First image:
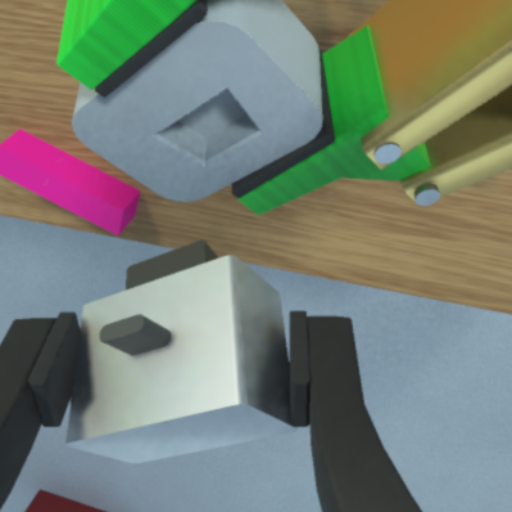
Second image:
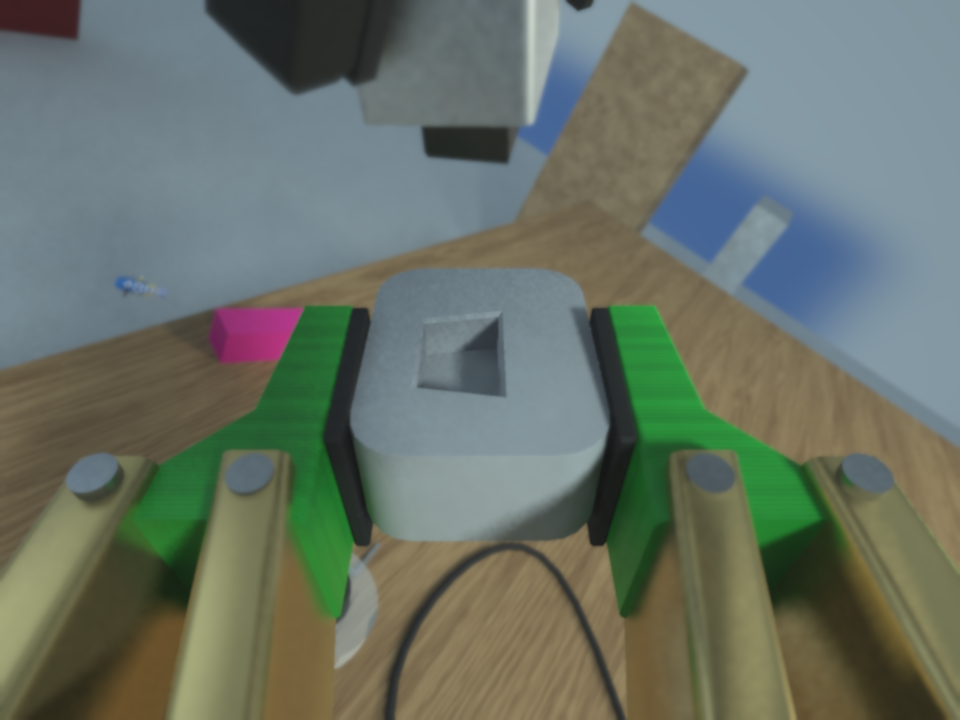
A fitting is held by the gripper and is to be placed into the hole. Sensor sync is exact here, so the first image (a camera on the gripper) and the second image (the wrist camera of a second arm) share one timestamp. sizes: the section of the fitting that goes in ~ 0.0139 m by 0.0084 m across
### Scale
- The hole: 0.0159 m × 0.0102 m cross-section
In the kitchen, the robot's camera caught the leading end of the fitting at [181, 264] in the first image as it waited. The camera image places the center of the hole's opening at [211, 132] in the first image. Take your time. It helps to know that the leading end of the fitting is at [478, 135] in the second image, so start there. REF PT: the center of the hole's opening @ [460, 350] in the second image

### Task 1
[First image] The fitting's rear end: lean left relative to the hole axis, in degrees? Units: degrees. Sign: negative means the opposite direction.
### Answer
-4.0
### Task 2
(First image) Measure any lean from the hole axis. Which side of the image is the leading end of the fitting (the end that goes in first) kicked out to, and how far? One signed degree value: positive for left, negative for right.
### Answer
4.0°
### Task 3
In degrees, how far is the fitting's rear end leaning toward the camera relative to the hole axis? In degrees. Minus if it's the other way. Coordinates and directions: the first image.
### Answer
-1.1
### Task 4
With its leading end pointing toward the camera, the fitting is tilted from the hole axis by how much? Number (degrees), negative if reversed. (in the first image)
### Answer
1.1
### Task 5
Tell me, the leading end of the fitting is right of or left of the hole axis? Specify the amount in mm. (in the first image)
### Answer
left, 3 mm
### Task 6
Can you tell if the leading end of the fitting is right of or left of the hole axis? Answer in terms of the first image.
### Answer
left
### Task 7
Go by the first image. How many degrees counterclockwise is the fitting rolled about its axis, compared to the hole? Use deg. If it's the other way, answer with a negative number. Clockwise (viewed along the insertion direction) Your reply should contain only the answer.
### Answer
-10.0
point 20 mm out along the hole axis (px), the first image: [205, 229]
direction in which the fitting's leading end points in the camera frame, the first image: [-0.06, -0.89, 0.44]
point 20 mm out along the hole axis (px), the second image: [456, 205]
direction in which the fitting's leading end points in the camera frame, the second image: [0.06, 0.73, 0.68]
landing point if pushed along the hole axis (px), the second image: [478, 339]
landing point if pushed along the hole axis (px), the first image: [192, 130]
